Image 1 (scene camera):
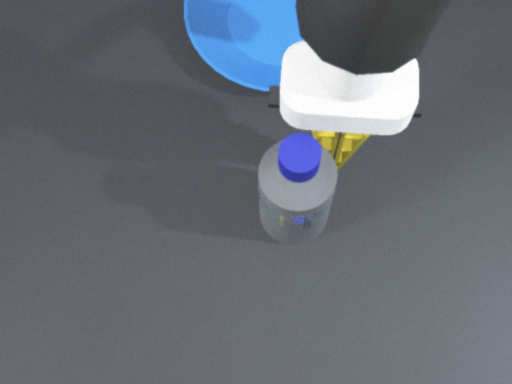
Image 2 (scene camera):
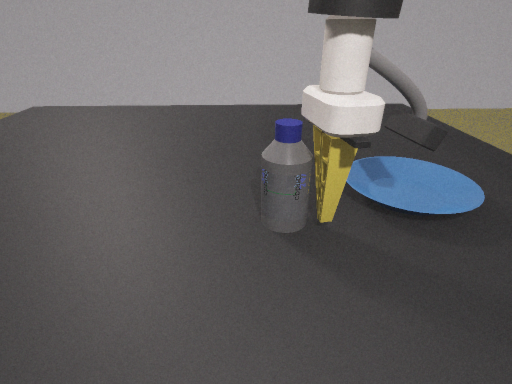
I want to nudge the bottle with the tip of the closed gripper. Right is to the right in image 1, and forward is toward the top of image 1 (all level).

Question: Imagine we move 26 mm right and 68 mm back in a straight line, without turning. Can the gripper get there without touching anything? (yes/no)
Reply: no
